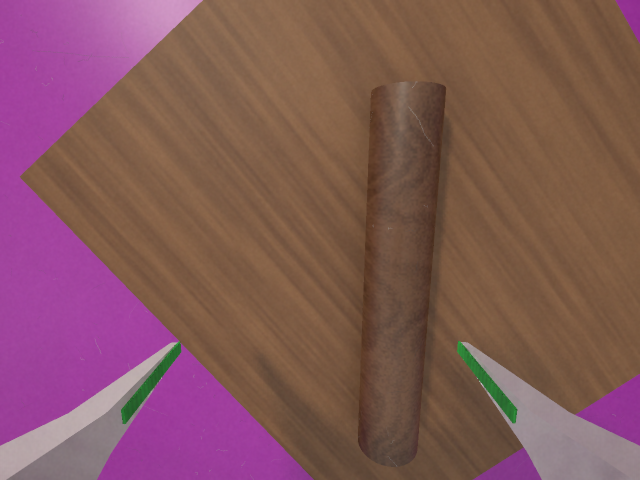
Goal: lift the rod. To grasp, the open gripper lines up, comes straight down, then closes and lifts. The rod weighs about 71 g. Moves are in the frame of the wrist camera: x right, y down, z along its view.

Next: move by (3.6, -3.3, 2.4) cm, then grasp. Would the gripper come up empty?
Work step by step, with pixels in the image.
Open fingertips: (285, 256) and (515, 256)
Their height above the table: 1.8 cm
Way in: clear.
The fingers overlap it by 1.2 cm from their tips.
Width at the pads: 2.8 cm
Once gripped, the pads press on it about 15° from head-on.
Weight: about 71 g
Center of mass: (396, 285), 1.5 cm horizontally from the middle of where it's gripped
The pads can hold that.
Answer: No

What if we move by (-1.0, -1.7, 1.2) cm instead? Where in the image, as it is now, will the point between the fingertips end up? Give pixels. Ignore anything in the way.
(295, 295)

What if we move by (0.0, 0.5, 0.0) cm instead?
(319, 360)

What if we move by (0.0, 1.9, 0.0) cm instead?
(319, 397)

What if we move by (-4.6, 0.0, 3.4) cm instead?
(223, 323)
